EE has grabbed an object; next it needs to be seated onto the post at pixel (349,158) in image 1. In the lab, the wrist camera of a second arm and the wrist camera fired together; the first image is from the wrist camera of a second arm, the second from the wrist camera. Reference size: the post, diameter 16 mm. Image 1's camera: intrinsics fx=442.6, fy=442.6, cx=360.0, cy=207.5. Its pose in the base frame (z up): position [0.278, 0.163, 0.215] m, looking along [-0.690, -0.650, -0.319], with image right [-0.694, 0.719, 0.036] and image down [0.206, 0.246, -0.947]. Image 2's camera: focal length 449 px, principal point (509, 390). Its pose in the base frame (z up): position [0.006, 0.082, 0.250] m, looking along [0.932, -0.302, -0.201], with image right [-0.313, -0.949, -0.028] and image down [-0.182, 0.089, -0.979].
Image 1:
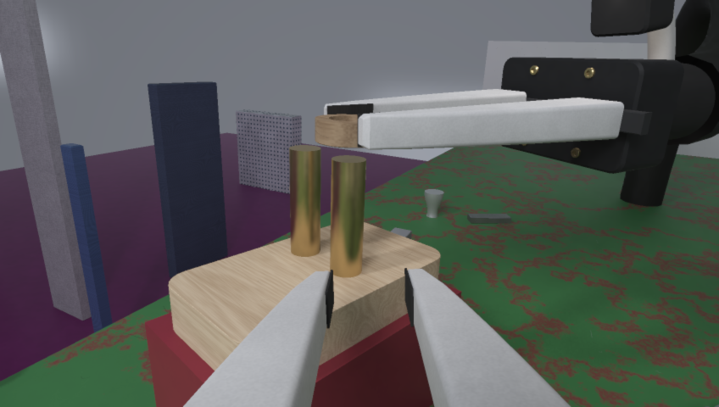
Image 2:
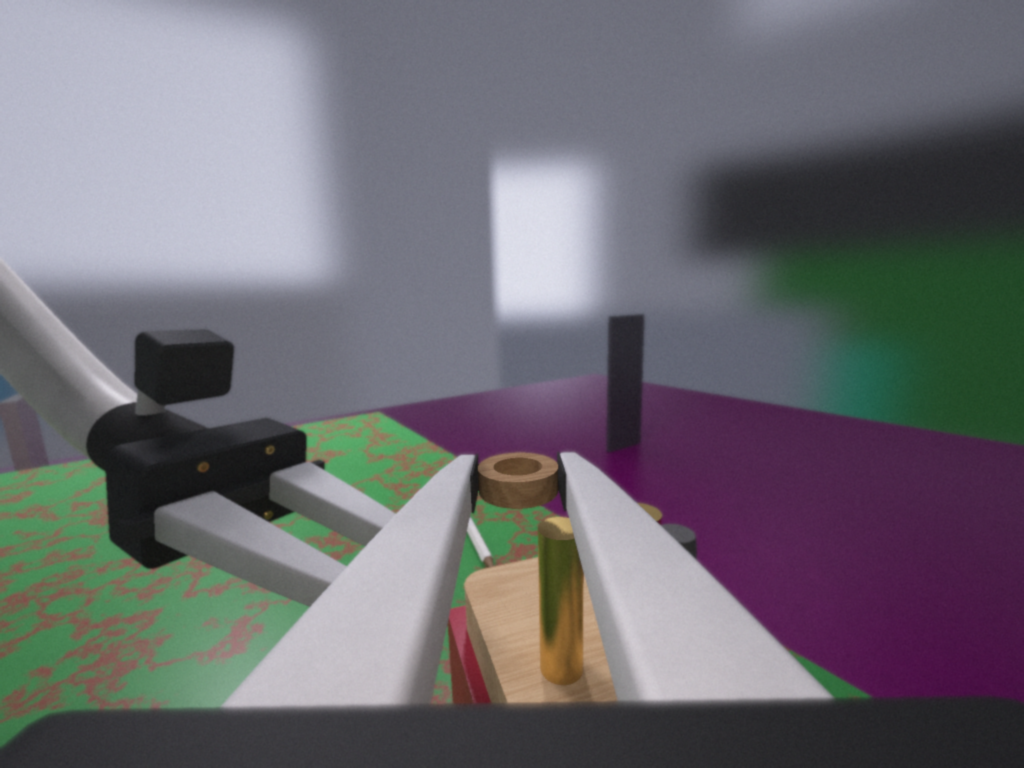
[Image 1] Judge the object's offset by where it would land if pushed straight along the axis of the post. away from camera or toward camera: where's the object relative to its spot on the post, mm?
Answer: toward camera, 16.0 mm
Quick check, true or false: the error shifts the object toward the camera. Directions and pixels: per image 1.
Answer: True
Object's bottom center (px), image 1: (349, 141)
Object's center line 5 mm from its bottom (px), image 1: (349, 129)
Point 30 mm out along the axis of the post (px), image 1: (350, 91)
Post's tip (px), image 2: (560, 528)
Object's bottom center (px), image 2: (518, 491)
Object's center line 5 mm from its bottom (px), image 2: (518, 478)
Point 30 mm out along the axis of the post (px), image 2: (560, 445)
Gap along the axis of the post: 10.9 mm
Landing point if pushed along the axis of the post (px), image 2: (519, 519)
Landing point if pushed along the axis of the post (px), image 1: (348, 167)
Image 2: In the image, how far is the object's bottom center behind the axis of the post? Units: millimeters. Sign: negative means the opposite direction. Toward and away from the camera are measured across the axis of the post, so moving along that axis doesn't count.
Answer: 6.4
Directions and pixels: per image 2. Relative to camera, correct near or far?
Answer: Near
